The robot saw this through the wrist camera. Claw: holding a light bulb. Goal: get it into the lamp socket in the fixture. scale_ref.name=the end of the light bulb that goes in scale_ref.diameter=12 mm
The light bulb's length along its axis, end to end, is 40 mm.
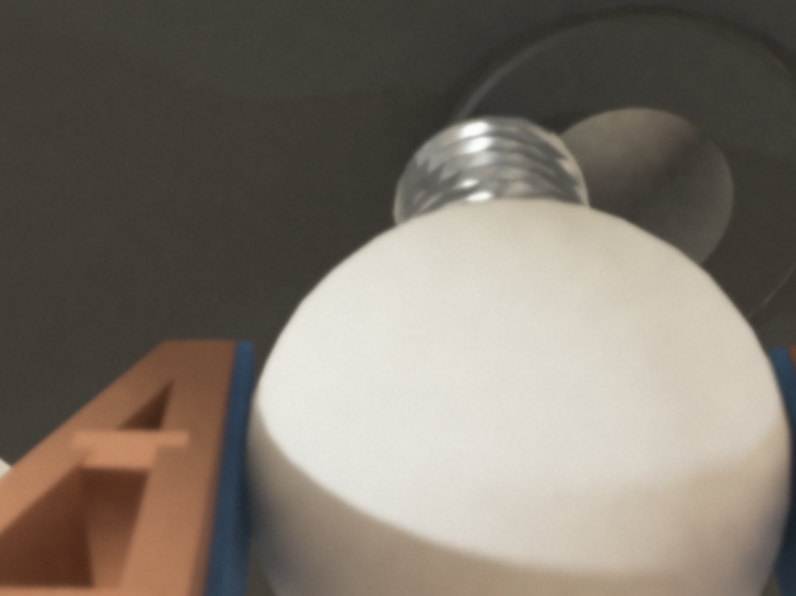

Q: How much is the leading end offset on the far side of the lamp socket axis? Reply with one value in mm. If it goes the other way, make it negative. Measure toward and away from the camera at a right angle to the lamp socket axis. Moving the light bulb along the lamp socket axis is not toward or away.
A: -4
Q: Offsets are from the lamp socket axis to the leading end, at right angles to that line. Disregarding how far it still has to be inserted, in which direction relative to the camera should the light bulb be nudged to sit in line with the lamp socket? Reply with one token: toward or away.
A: away
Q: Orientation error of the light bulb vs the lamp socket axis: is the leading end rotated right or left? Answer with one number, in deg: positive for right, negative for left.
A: 1
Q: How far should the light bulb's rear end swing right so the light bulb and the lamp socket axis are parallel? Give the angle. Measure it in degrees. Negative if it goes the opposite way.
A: 1
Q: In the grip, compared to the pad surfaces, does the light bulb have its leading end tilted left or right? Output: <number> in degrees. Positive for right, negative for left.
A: 1
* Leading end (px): (491,200)
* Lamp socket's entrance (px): (625,206)
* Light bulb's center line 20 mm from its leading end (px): (506,386)
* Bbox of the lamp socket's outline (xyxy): [520, 109, 732, 297]
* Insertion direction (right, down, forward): [0.02, -0.62, 0.78]
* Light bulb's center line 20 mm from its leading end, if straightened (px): (510,385)
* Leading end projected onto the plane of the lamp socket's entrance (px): (488,175)
